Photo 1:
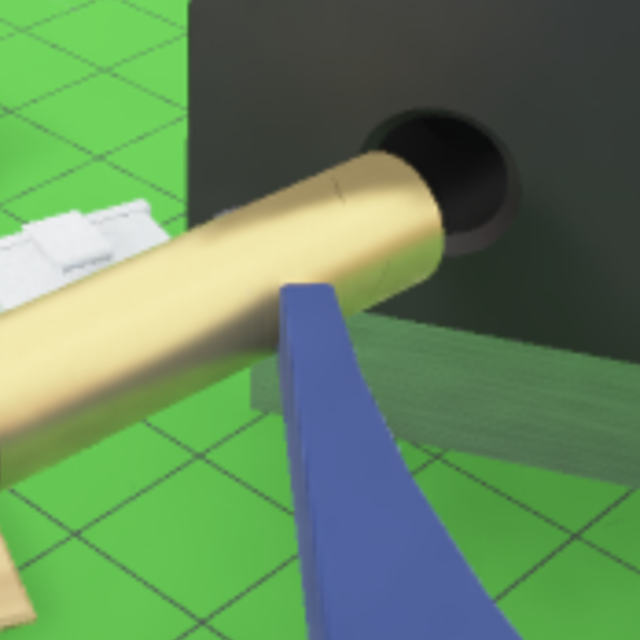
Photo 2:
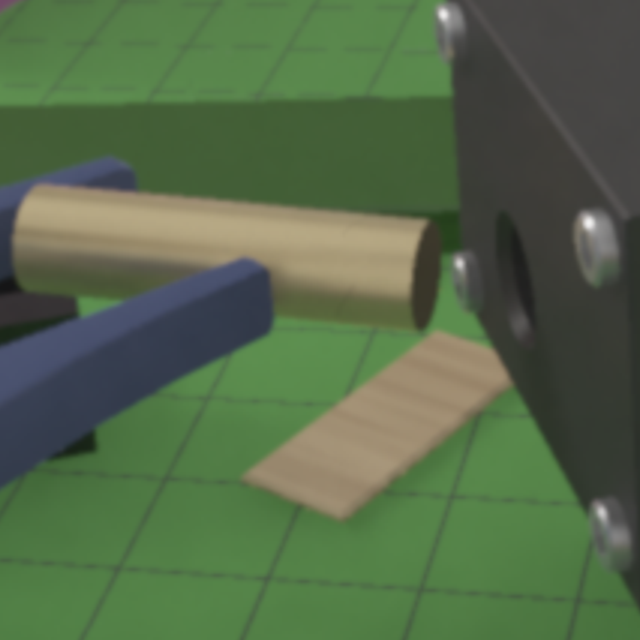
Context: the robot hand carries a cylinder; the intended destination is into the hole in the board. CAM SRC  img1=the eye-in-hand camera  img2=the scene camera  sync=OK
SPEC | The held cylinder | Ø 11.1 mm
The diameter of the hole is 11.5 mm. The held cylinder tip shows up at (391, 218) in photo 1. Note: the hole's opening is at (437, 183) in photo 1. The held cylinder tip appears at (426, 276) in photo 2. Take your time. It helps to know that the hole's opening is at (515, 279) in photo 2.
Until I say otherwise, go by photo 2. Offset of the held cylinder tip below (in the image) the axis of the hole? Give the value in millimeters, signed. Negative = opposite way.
-2
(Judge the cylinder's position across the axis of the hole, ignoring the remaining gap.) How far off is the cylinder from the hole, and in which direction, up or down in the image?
2 mm up
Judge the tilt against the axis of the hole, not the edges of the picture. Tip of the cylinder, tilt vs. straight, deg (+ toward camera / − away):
27.0°
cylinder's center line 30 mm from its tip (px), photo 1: (98, 355)
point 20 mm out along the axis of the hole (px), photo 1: (382, 311)
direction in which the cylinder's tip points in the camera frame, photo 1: [0.75, -0.34, 0.57]
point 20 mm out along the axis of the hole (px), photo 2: (320, 317)
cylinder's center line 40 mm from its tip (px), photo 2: (60, 240)
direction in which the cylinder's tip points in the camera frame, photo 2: [0.96, 0.05, -0.26]
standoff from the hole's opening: 9 mm
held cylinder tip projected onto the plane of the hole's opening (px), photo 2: (508, 260)
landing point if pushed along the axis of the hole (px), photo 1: (415, 167)
